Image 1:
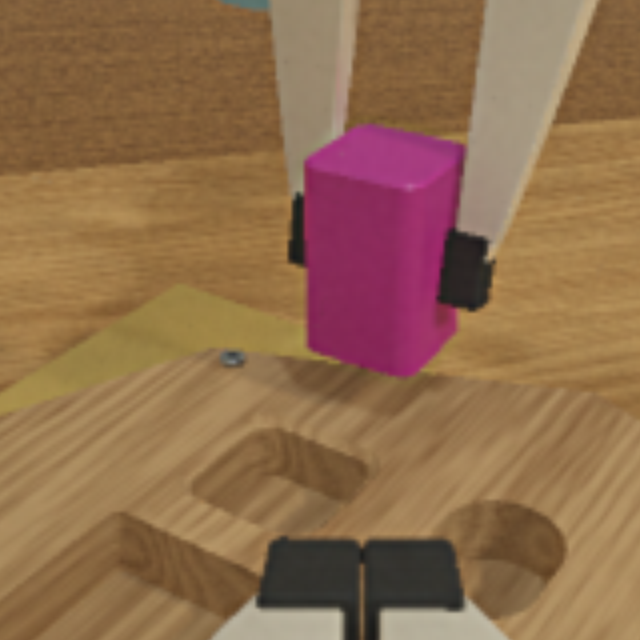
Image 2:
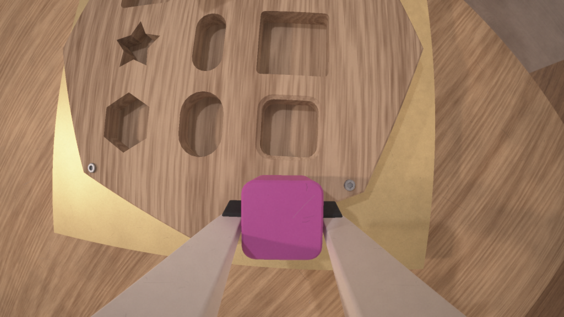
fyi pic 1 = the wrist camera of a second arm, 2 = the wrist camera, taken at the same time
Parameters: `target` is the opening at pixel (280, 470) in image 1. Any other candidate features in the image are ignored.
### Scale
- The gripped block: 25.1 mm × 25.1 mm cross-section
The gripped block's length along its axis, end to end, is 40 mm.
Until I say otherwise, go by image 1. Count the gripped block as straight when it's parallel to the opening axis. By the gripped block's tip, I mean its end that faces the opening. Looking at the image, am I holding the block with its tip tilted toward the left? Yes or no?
No
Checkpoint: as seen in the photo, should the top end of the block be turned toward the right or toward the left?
right
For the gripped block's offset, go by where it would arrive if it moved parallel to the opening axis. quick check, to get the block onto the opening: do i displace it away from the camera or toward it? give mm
toward the camera, 29 mm
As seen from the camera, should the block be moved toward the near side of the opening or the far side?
near
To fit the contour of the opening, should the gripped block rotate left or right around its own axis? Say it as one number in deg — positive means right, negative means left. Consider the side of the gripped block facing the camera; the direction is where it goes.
-2.5
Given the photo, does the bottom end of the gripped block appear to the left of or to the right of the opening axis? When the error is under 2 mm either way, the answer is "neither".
Right
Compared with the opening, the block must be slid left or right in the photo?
Left
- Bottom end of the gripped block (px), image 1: (382, 339)
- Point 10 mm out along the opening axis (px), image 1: (281, 426)
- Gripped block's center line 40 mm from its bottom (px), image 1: (387, 154)
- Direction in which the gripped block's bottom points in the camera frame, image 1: [-0.02, 0.86, 0.51]
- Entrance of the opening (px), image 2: (289, 127)
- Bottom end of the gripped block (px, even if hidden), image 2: (282, 203)
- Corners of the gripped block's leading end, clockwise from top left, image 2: (255, 176), (309, 176), (308, 230), (255, 229)
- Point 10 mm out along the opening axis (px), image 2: (289, 124)
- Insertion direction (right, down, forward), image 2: [0.03, 0.01, 1.00]
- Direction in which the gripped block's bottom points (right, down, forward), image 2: [0.00, 0.02, 1.00]
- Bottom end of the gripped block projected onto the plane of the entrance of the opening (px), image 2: (283, 200)
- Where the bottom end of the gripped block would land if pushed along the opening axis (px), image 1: (379, 389)
